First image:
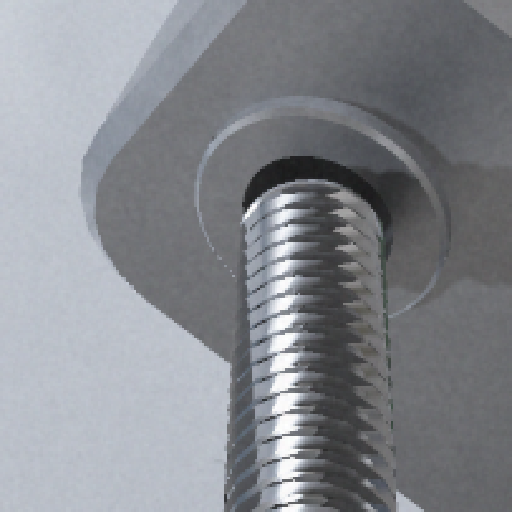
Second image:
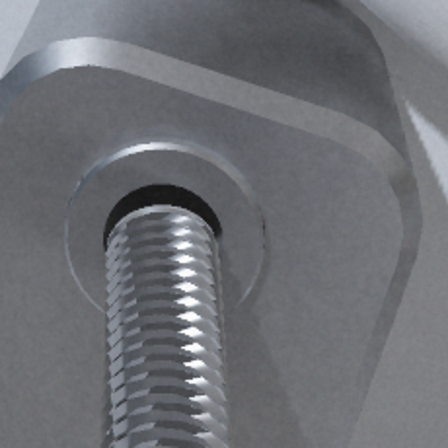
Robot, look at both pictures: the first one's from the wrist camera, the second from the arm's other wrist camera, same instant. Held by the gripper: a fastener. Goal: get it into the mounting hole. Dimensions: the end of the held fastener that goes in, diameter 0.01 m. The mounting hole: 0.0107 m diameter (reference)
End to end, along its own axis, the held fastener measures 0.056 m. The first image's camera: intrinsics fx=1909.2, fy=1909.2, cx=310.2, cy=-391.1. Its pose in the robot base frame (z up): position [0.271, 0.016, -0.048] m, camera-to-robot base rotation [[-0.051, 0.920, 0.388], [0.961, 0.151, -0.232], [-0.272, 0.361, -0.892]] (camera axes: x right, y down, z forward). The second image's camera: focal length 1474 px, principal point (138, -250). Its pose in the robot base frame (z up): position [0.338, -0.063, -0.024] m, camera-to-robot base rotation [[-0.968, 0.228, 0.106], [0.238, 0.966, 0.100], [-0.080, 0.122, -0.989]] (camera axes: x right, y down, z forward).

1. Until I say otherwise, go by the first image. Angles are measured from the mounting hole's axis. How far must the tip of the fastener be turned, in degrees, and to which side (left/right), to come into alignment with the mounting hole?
15 degrees, right
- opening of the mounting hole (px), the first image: (317, 221)
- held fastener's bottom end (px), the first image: (310, 234)
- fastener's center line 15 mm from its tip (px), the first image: (310, 405)
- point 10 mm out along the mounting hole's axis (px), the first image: (275, 324)
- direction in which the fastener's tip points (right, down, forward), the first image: [0.00, -0.38, 0.93]
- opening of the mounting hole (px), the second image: (163, 241)
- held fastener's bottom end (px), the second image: (161, 247)
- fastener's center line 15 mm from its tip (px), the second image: (164, 380)
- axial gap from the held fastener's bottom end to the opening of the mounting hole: 1 mm
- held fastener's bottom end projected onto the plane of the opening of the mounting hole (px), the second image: (162, 240)
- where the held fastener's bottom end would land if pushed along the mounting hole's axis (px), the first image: (316, 221)
